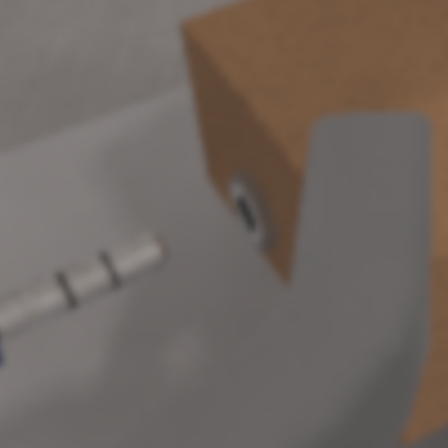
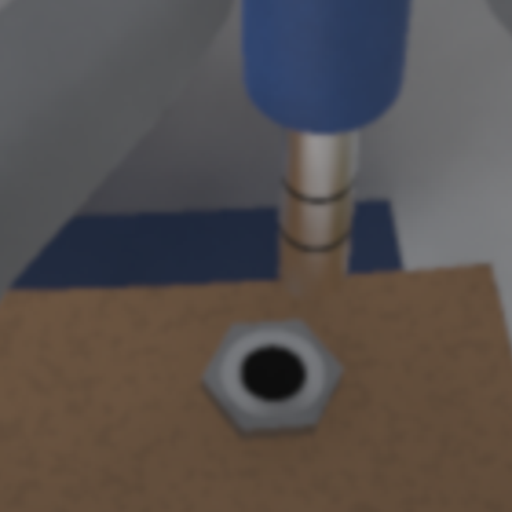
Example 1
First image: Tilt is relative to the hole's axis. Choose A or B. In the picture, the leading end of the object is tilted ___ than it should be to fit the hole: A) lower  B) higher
B

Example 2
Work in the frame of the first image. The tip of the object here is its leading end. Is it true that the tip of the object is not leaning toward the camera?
Yes

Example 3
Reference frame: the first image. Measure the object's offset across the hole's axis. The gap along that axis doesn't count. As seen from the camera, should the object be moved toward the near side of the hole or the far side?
near

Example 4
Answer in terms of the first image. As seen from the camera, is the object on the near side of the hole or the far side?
far
